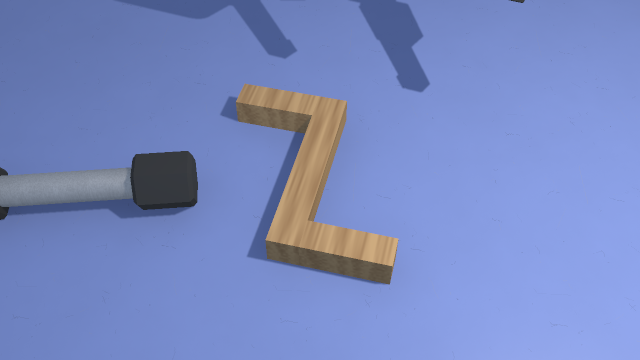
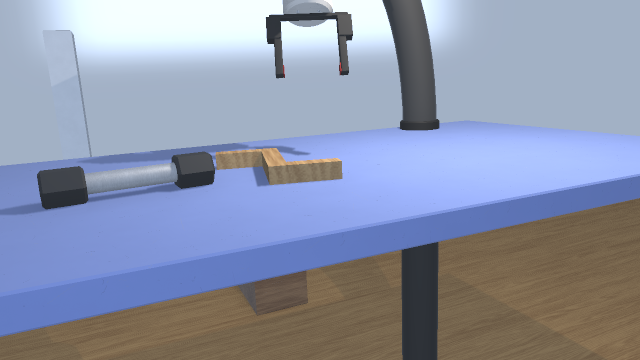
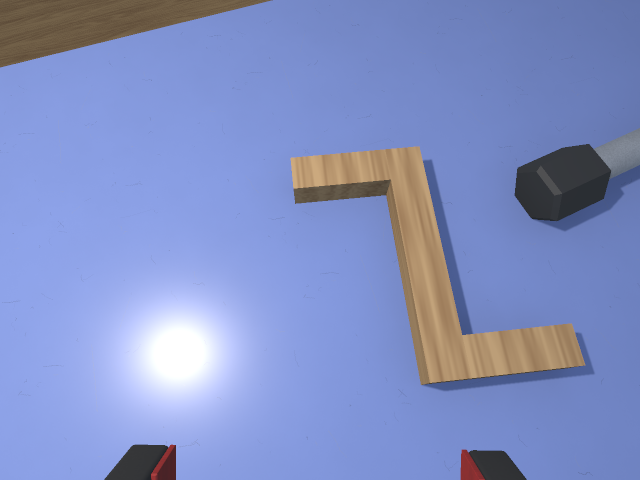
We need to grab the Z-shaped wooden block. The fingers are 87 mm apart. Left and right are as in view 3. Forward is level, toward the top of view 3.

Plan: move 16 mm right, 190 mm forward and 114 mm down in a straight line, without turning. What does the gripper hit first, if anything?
The Z-shaped wooden block
